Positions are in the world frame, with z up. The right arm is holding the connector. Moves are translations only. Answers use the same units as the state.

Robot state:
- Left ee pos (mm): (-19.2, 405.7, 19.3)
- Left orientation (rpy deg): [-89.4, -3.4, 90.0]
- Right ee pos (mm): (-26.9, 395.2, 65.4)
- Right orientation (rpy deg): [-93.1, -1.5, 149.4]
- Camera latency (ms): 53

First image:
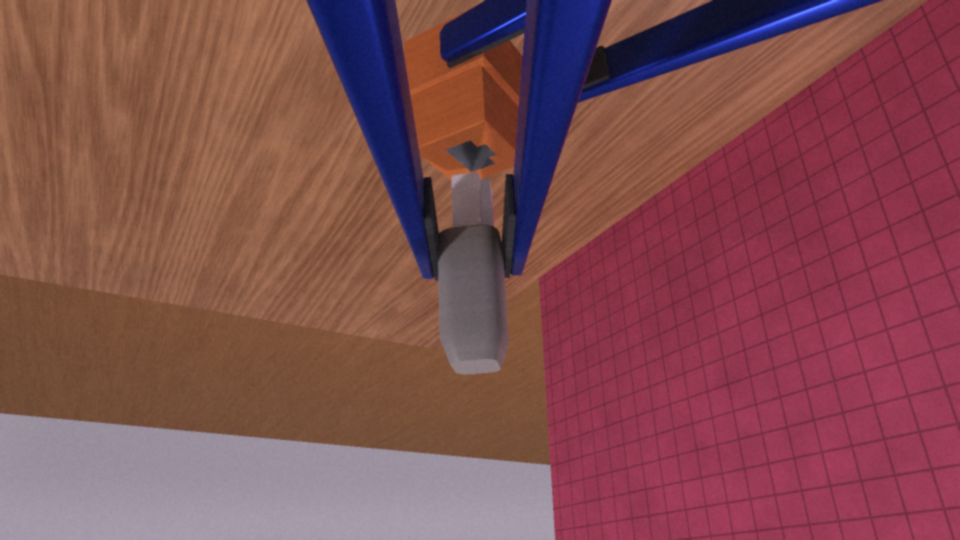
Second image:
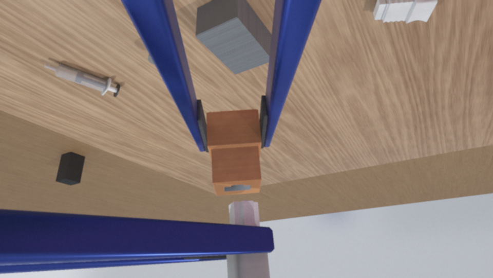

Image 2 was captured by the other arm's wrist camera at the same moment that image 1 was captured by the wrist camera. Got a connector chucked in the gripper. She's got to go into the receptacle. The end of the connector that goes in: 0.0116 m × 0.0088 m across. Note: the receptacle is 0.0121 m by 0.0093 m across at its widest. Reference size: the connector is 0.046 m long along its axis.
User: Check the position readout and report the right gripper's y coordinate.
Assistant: 395.2 mm
